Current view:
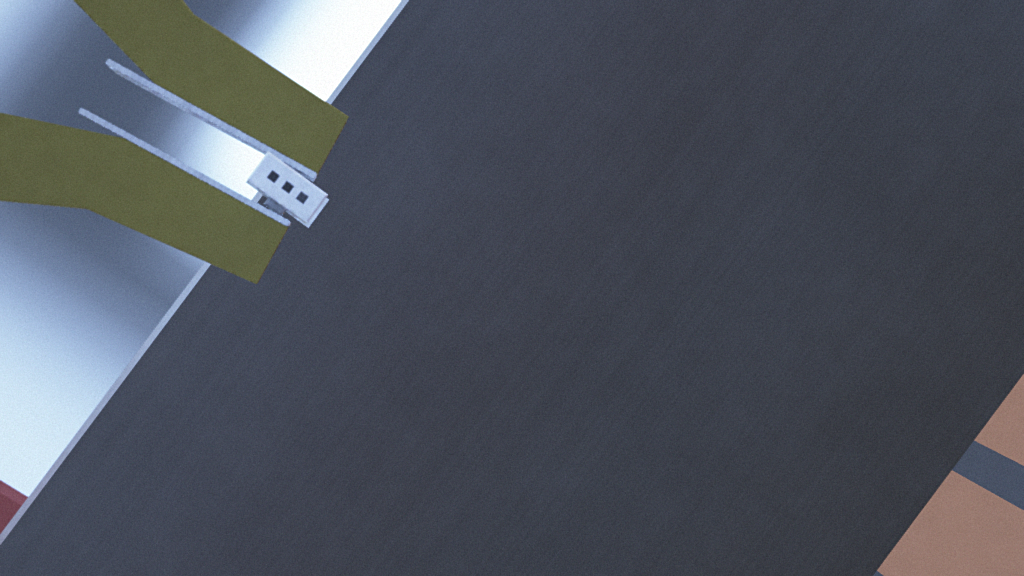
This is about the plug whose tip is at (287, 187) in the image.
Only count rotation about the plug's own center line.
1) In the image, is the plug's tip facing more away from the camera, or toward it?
Toward
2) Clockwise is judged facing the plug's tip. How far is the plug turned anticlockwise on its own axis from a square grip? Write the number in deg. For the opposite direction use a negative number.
-7
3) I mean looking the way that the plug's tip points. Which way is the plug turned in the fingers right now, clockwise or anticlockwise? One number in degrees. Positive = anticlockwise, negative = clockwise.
7
